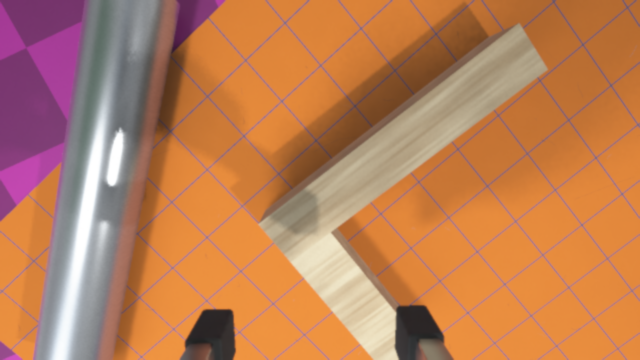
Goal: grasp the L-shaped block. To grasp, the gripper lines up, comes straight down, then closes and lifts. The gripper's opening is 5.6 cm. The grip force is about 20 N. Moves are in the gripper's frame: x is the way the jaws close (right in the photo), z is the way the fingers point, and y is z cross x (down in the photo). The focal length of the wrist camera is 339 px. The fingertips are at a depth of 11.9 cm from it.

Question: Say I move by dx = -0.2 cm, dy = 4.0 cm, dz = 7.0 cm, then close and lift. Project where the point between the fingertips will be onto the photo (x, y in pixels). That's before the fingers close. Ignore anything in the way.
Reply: [311, 317]

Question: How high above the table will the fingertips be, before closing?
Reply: 0.8 cm

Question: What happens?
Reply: A finger hits the L-shaped block on the way in.
